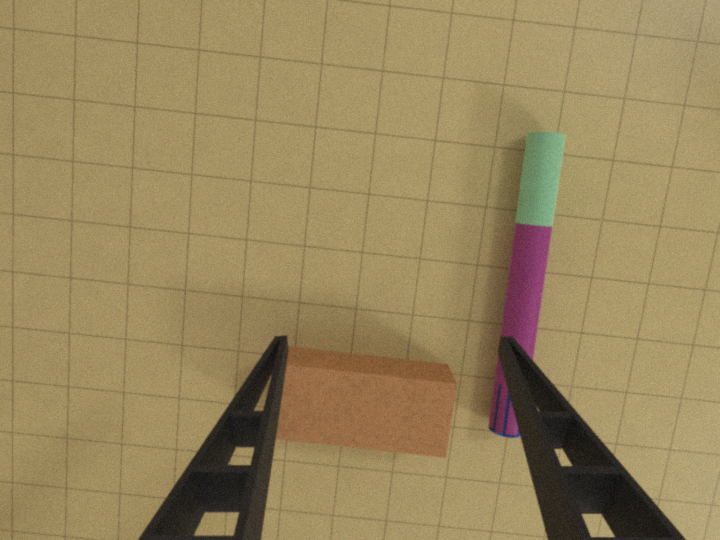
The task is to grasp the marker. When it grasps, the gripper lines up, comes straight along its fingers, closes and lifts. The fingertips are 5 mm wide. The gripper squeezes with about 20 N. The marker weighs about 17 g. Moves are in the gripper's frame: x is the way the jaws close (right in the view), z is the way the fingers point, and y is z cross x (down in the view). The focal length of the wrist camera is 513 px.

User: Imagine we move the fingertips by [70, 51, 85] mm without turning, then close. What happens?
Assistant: It's held firmly, and lifts cleanly.

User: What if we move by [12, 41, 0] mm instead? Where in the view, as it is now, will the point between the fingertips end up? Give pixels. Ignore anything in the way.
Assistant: [426, 440]

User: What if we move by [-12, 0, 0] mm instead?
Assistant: [348, 343]
